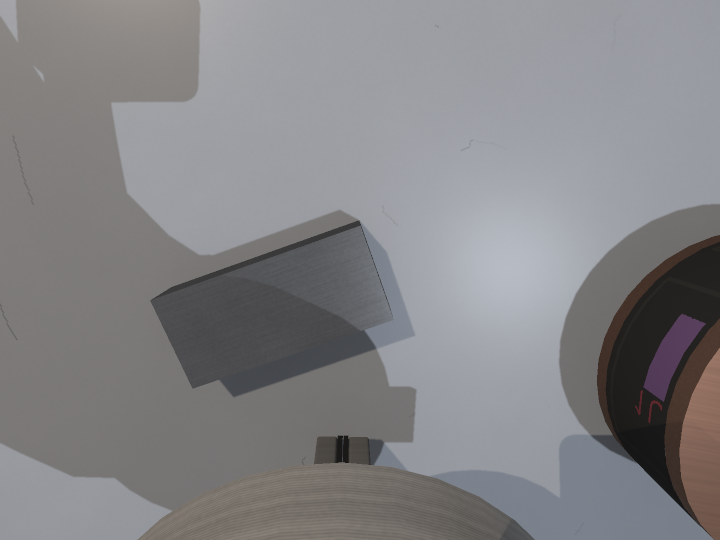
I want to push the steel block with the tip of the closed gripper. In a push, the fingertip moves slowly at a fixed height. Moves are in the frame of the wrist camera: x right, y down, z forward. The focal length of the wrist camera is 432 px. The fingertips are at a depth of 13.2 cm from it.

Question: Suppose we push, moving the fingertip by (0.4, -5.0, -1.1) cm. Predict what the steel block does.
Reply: It slides, and turns counterclockwise by about 30° (seen from above).
